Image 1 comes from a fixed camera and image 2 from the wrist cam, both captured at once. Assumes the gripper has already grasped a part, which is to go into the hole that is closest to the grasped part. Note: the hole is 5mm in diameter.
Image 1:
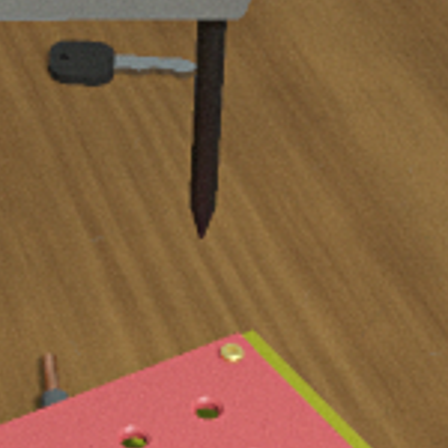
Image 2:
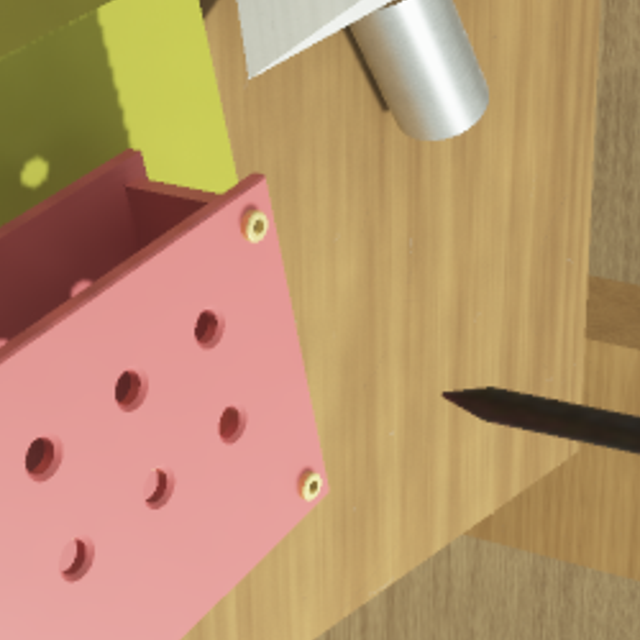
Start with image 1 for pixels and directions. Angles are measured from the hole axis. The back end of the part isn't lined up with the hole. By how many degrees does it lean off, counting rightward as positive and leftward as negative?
-2°

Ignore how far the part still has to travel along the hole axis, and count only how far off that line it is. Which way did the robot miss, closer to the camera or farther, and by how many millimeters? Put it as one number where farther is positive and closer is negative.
-2 mm

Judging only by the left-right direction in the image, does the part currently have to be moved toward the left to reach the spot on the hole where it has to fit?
No
